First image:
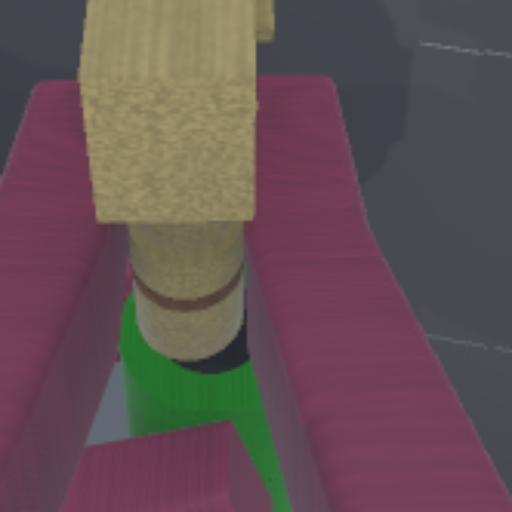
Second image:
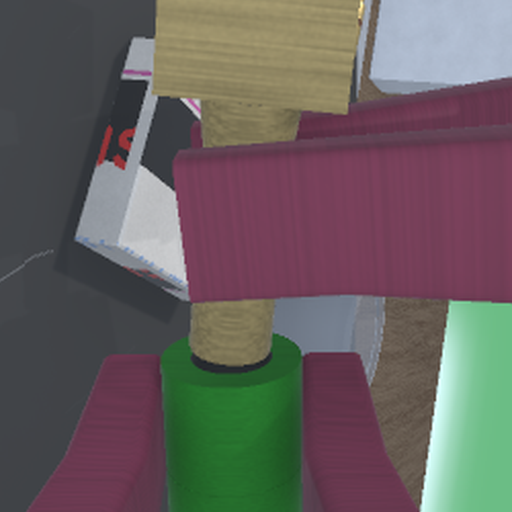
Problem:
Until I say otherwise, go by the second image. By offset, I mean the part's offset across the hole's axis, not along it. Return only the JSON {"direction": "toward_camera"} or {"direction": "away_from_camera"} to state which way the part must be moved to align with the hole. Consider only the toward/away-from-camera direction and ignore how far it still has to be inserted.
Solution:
{"direction": "away_from_camera"}

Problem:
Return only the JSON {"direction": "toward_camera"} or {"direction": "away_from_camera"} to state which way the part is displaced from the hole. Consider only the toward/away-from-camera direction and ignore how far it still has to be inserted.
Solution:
{"direction": "toward_camera"}

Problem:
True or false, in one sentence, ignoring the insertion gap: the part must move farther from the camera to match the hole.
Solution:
True, it must move farther from the camera.

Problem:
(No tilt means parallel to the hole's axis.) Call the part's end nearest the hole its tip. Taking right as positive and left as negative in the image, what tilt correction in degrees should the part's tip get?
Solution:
6°

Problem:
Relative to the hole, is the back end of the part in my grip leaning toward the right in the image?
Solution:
Yes

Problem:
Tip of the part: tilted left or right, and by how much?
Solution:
Left by 6°
